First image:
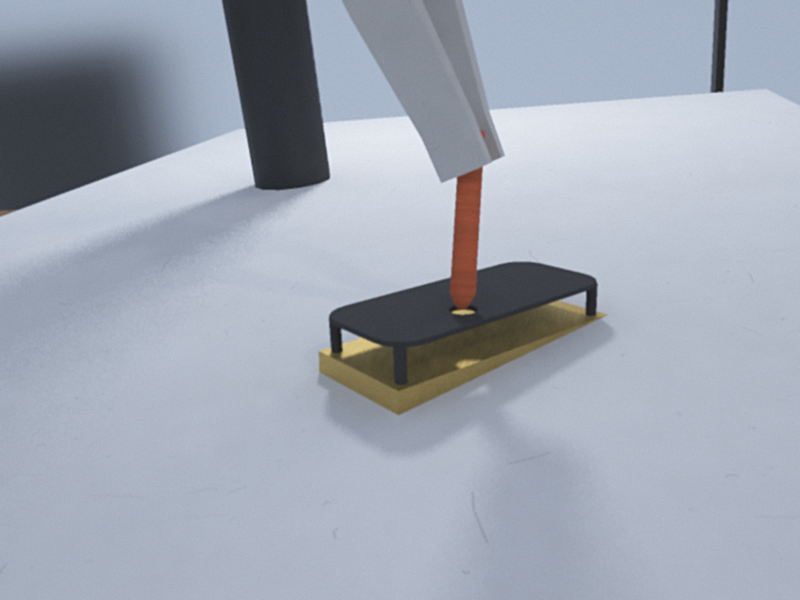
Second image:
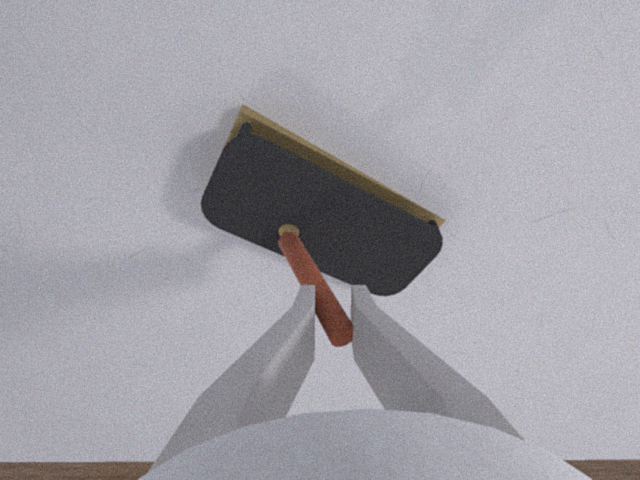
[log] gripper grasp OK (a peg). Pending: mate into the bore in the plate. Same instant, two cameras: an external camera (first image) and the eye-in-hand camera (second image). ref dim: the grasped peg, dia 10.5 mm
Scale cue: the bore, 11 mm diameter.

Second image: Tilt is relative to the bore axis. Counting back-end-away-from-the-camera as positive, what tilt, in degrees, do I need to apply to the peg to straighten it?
6 degrees
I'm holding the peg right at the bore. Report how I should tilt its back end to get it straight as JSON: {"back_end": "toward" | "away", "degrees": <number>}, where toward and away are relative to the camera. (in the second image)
{"back_end": "away", "degrees": 6}
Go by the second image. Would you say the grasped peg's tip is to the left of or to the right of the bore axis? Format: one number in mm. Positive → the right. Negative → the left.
-1.9
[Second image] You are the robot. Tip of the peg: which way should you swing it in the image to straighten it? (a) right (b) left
a
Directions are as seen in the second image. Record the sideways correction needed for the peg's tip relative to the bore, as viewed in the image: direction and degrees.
Right, 21°
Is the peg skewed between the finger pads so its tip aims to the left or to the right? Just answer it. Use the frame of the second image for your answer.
left
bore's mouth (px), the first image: [463, 309]
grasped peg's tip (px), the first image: [461, 308]
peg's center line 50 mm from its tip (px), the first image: [468, 187]
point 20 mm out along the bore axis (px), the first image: [462, 262]
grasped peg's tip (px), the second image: [284, 234]
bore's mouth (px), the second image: [288, 233]
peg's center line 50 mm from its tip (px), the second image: [320, 297]
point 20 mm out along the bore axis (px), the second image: [285, 258]
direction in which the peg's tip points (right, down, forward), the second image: [-0.37, -0.52, 0.77]
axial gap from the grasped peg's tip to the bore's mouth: 0.8 mm
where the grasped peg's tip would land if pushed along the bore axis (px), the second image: [285, 233]
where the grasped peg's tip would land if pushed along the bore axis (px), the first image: [461, 310]
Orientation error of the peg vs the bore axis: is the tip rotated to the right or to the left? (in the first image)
left
